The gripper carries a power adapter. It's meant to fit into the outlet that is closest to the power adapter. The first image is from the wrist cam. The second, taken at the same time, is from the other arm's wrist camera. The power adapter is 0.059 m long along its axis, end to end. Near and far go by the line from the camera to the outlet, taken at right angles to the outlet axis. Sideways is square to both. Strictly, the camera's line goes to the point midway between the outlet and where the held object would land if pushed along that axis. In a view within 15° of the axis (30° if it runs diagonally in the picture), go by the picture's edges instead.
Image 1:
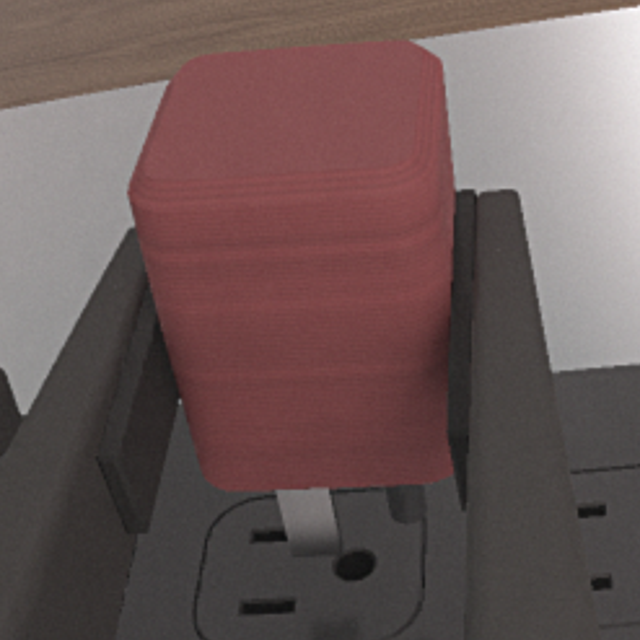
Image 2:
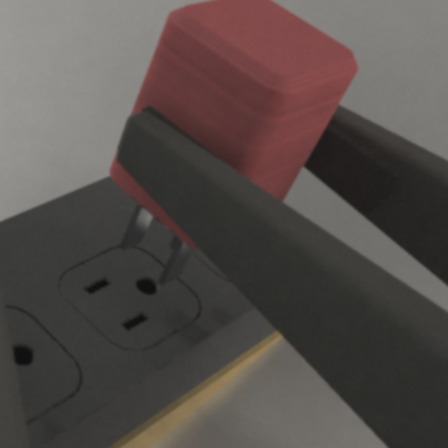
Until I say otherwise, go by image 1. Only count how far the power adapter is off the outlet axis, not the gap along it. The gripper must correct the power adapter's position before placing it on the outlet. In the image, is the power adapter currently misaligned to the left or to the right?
To the right

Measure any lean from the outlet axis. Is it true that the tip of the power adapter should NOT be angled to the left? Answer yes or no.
yes
